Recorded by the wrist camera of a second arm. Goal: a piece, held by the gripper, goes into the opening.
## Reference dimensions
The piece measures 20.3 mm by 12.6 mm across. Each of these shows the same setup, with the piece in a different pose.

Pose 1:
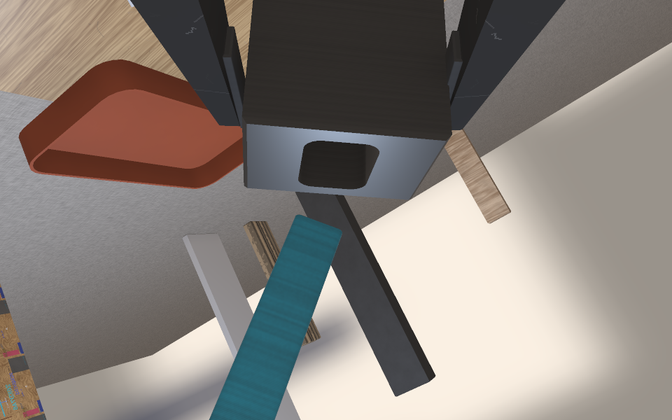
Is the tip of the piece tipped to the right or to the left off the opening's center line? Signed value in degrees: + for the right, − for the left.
17
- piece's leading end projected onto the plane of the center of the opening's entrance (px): (316, 180)

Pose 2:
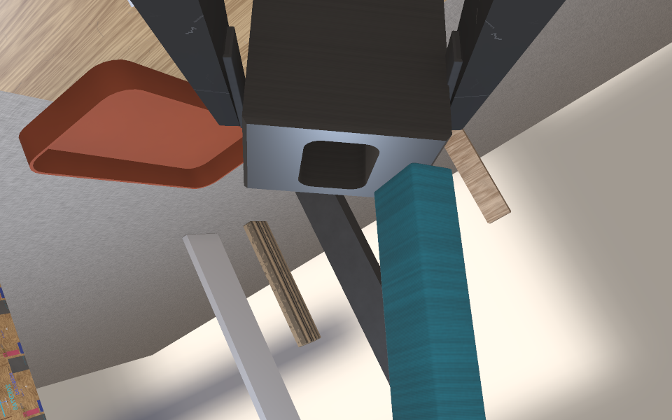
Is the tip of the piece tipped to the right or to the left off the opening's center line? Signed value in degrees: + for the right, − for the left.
-4
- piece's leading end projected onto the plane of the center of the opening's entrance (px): (411, 172)

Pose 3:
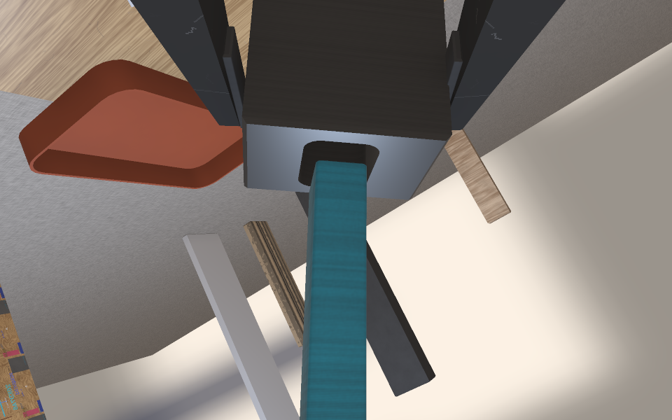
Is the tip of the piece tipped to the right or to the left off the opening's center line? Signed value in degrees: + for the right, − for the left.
0
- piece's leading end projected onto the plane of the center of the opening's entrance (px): (336, 167)

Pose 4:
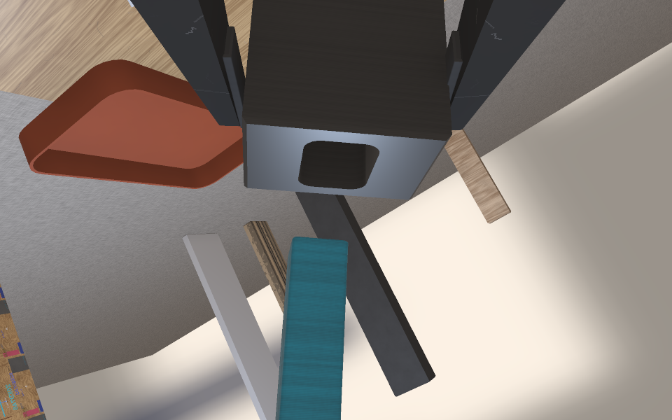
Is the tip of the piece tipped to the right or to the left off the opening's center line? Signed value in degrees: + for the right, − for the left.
1
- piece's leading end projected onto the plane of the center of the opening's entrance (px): (319, 158)

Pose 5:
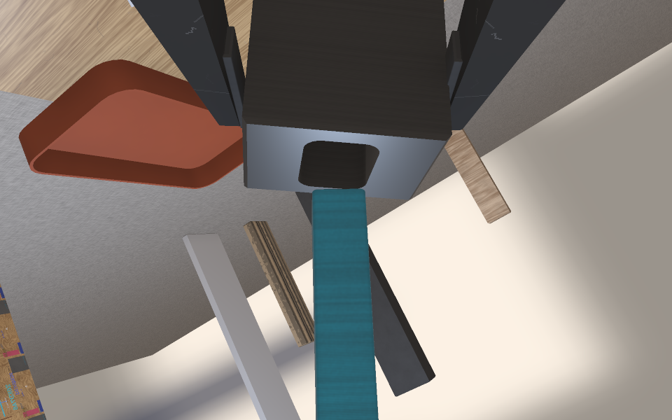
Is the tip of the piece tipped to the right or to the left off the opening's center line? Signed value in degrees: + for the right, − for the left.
-3
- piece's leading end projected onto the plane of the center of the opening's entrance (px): (337, 163)

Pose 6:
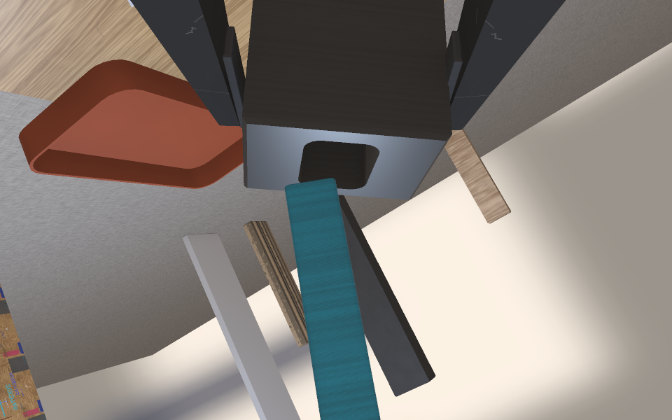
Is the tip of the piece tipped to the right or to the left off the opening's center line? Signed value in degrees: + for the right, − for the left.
-11
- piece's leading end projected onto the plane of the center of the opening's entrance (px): (312, 169)

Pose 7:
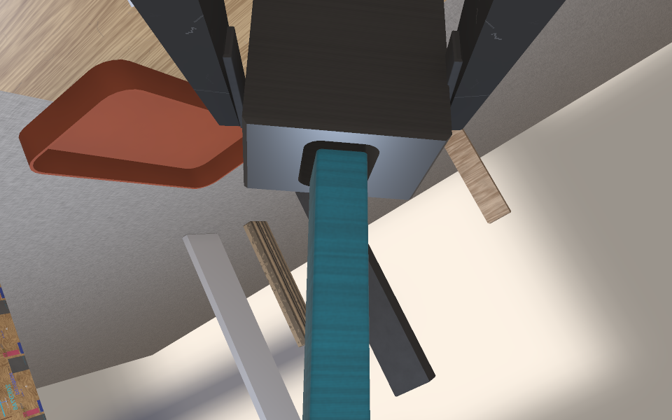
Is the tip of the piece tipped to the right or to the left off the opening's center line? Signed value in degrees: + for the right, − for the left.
-1
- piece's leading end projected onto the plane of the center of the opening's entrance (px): (337, 165)

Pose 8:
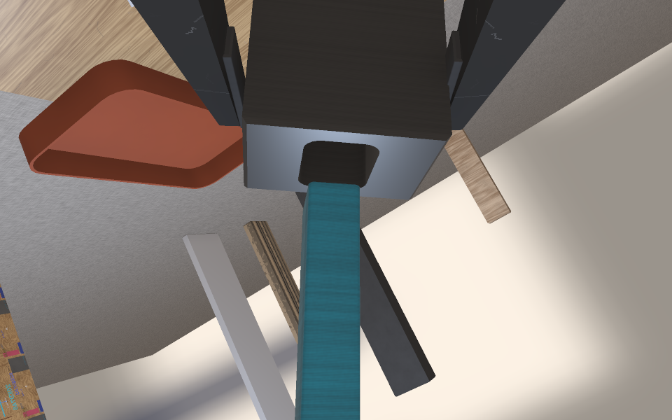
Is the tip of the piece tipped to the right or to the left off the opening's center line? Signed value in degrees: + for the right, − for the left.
0
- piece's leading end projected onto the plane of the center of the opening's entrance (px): (330, 169)
